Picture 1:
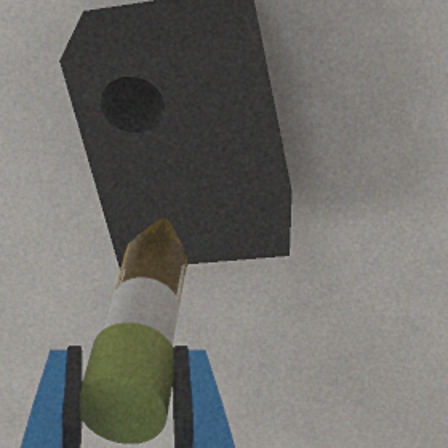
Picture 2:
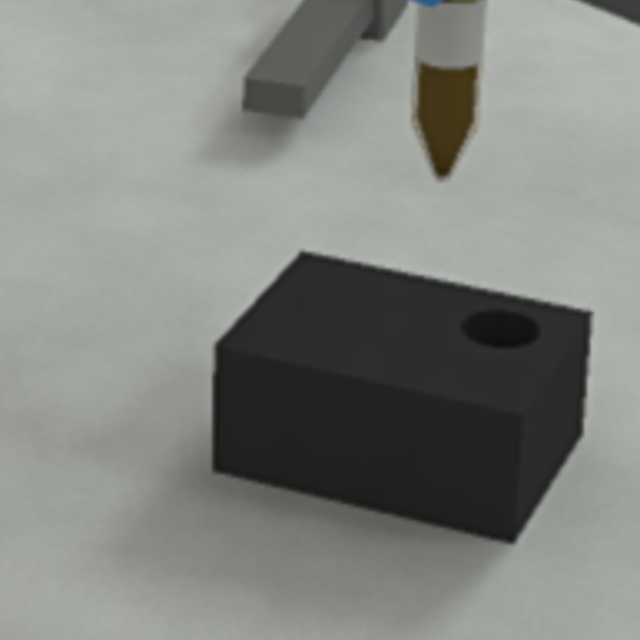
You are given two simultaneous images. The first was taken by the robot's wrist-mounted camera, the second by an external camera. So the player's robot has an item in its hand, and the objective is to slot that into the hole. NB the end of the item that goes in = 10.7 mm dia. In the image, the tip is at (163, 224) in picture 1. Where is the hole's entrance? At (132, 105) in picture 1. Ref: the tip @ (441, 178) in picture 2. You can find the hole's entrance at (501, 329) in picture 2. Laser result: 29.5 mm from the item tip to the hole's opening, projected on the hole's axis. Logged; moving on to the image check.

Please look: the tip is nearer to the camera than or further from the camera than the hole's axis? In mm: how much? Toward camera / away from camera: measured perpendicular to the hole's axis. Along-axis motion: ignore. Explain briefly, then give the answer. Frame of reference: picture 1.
Picture 1: tip at (163, 224), hole at (132, 105)
Picture 2: tip at (441, 178), hole at (501, 329)
Let g be the gap along the axis, d the offset away from picture 1's camera, and s the offset to the right in picture 1
s ≈ 11.6 mm
In picture 1 it looks 18.5 mm out along the axis: 0.52 g + 0.85 d - 0.05 s = 18.5
In picture 2 it looks 23.2 mm out along the axis: 0.88 g + 0.32 d - 0.35 s = 23.2
Solving: g = 29.3 mm, d = 4.5 mm
So: 4.5 mm further
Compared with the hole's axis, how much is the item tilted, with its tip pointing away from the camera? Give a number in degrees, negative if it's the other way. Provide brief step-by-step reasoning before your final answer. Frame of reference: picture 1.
If it were straight, the item would be seen about 37° from end-on
It's seen about 38° from end-on
Its tail end leans 38 - 37 = 1° further from the camera, so its tip points nearer to the camera
So: -1
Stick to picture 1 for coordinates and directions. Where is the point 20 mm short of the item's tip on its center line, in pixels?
(147, 299)
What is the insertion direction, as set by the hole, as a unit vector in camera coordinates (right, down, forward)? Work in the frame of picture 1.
[0.16, -0.44, 0.88]
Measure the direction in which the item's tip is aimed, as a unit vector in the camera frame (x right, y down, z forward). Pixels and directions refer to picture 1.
[0.17, -0.44, 0.88]
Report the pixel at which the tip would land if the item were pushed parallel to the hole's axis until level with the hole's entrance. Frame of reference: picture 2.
(433, 341)
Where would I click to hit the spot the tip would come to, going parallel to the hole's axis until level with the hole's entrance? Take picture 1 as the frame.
(182, 137)
